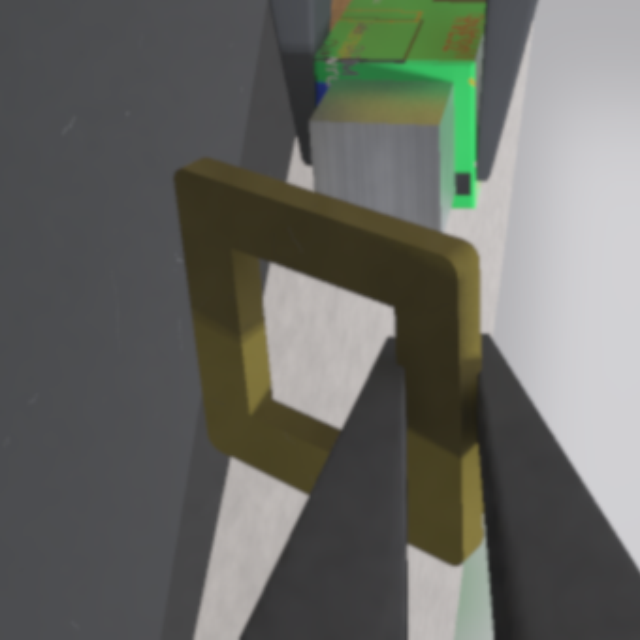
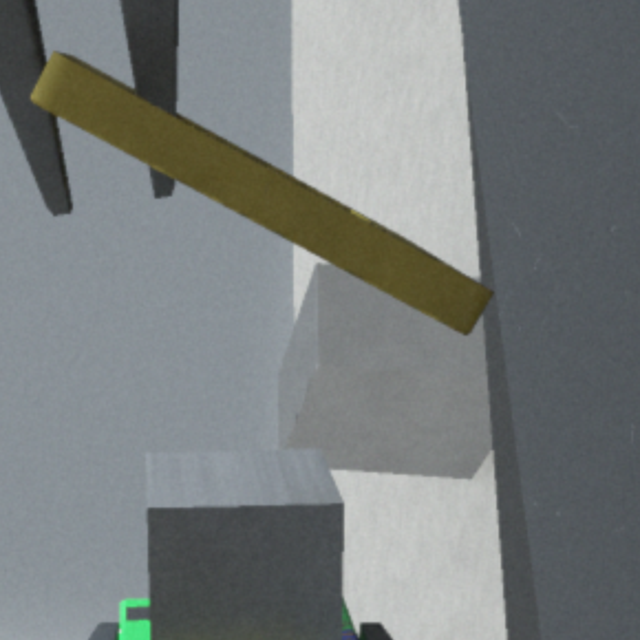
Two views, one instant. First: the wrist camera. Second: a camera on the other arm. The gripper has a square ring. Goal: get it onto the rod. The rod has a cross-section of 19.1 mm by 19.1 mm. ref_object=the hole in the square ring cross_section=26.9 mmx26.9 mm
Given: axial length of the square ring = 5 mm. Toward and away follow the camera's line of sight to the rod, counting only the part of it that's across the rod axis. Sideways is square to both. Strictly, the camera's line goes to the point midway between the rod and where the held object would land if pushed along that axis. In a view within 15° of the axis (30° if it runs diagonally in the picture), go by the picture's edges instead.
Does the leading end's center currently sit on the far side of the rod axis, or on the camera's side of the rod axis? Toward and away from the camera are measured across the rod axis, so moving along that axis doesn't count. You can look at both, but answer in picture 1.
Far side
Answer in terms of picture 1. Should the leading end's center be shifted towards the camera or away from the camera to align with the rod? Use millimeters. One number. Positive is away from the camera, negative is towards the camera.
-11.6
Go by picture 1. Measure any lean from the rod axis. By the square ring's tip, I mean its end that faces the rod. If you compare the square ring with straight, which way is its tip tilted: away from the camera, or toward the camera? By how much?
Toward the camera, 12 degrees
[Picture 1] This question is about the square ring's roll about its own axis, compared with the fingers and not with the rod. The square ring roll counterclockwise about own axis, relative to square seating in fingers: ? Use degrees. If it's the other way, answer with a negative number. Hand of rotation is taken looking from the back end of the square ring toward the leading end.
1
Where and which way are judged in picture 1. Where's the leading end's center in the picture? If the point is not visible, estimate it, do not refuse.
(339, 349)
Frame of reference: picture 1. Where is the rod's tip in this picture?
(376, 183)
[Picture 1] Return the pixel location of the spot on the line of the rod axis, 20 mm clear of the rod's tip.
(351, 245)
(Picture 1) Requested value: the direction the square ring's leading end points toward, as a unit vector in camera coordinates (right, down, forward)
[0.58, -0.37, 0.72]
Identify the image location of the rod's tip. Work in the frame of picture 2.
(239, 476)
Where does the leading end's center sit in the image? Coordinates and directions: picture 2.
(238, 201)
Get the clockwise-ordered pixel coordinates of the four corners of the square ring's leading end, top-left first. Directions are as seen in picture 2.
(27, 100), (53, 91), (387, 272), (473, 340)
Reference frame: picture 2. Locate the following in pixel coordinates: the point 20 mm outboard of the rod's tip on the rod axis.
(238, 283)
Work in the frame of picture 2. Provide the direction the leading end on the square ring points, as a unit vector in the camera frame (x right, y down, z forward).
[-0.47, 0.86, 0.20]
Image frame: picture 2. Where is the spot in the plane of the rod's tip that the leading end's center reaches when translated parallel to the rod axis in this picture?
(239, 444)
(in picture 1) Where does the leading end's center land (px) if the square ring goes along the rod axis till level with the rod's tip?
(374, 254)
